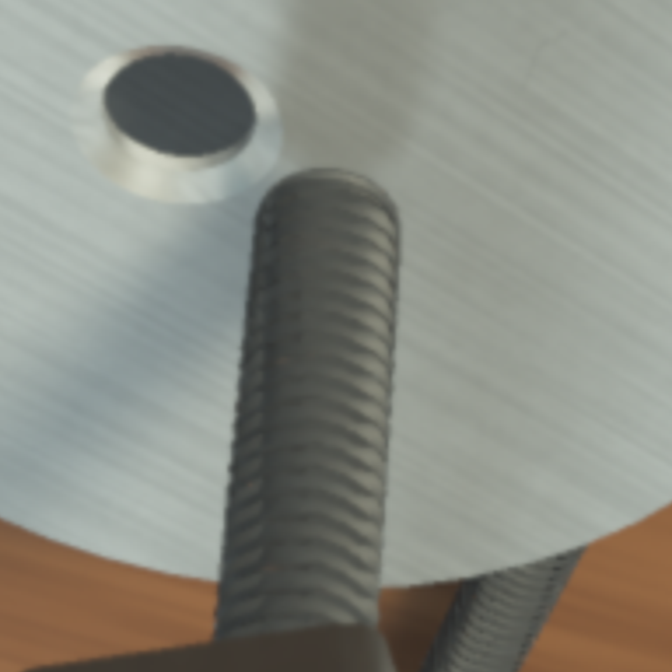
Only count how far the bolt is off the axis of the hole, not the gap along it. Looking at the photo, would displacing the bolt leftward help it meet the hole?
Yes
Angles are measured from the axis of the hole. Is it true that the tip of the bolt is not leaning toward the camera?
Yes
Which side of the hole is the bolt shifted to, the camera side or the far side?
The far side, 2 mm.
